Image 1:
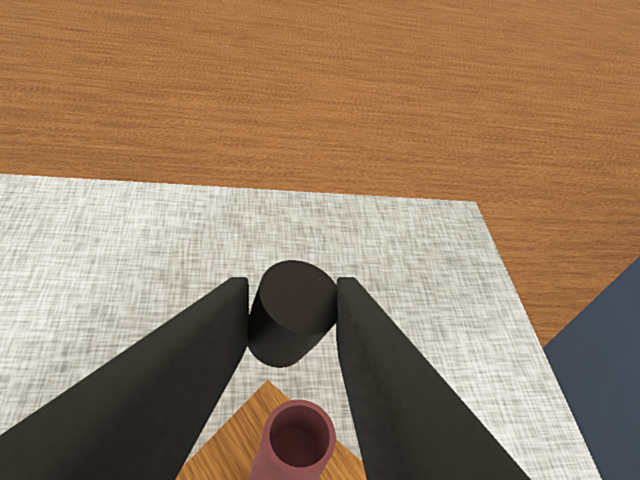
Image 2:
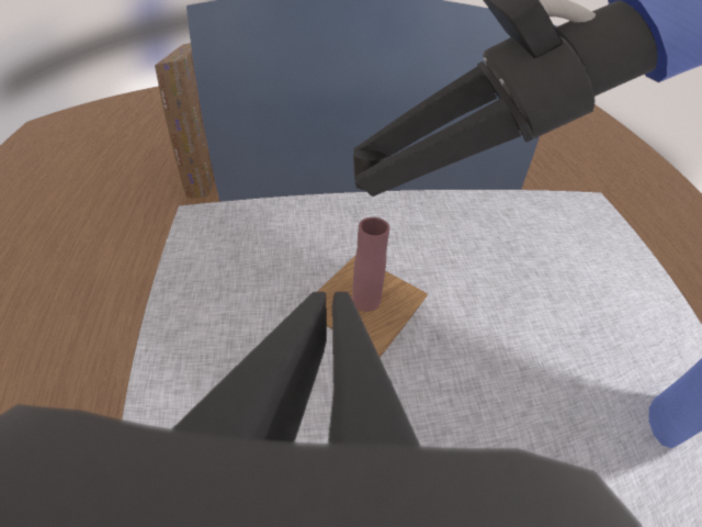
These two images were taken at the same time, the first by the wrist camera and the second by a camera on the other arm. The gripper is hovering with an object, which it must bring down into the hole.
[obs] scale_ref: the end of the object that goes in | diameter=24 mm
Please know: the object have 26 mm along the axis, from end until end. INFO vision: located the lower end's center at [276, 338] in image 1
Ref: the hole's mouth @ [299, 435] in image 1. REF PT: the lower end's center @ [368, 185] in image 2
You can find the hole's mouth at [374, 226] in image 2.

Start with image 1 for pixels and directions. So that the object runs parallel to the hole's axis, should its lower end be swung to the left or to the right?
right

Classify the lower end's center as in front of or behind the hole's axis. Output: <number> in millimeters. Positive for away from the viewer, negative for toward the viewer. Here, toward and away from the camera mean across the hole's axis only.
7

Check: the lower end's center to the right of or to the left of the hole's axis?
left

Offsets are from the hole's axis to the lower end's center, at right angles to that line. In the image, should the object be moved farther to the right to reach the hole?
Yes
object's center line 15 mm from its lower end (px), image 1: [290, 314]
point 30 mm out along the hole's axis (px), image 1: [311, 405]
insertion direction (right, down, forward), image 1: [-0.17, 0.66, 0.73]
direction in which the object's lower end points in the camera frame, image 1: [-0.35, 0.63, 0.70]
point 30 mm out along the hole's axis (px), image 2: [376, 200]
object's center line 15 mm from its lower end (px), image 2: [368, 168]
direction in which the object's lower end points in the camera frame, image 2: [-0.03, 0.82, 0.58]
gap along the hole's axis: 57 mm
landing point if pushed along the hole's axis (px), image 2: [363, 238]
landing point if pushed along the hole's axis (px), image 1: [262, 406]
